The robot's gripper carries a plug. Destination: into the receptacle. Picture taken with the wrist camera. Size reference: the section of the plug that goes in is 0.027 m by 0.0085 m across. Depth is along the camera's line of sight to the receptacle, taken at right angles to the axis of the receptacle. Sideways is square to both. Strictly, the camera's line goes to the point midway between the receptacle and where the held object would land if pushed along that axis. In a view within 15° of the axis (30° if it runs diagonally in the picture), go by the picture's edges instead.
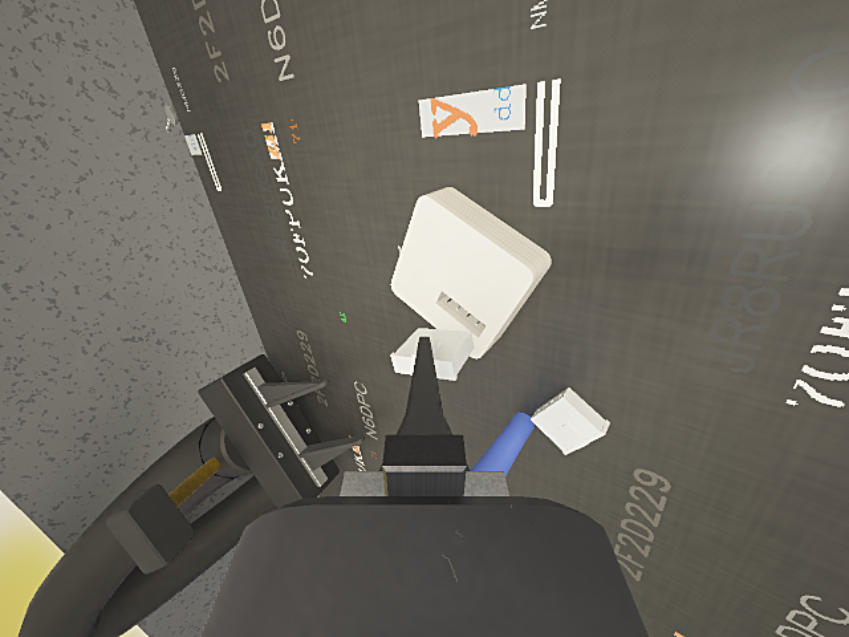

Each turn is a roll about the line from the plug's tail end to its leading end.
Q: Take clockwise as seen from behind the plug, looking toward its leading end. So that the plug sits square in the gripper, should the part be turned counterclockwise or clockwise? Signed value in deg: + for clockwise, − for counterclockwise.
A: 12.8

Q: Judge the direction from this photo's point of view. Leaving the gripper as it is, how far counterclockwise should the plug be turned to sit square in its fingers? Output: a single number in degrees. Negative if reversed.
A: -12.8
